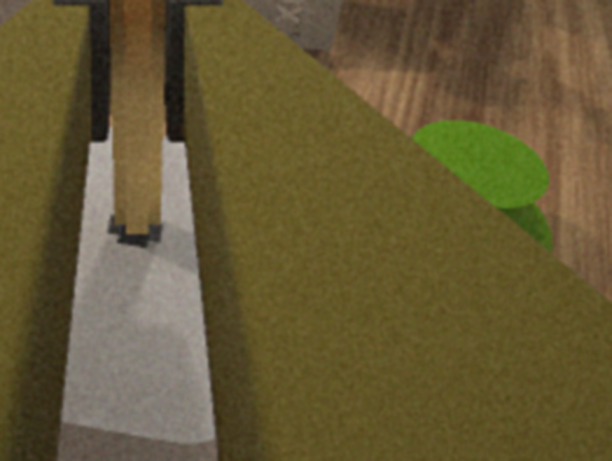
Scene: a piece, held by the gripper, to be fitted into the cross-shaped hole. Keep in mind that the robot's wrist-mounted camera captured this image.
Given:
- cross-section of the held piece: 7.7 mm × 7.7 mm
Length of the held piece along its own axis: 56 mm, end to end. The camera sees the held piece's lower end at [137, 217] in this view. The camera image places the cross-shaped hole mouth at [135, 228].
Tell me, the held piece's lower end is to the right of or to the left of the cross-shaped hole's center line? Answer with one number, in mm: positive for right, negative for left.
0.0

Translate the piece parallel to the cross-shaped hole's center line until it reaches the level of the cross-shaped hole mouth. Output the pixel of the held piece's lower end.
[135, 228]

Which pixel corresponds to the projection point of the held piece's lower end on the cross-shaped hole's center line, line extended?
[137, 216]

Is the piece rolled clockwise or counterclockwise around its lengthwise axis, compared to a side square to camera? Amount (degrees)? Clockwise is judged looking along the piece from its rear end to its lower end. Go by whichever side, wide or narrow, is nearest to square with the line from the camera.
0°

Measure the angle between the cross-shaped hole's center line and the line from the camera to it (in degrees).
50°

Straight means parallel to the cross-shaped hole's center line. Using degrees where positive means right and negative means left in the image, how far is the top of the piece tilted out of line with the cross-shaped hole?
-6°

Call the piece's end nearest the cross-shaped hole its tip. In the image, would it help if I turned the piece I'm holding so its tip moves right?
No

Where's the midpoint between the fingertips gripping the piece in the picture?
[137, 40]

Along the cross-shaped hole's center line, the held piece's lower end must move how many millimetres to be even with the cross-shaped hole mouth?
2.6 mm

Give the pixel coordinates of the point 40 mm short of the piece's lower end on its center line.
[137, 26]

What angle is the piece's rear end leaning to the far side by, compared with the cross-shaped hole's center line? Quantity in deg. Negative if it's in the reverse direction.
-9

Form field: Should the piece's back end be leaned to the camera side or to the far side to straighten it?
The back end should be leaned 9° to the far side.

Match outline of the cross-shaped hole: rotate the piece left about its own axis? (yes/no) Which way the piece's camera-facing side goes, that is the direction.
Yes
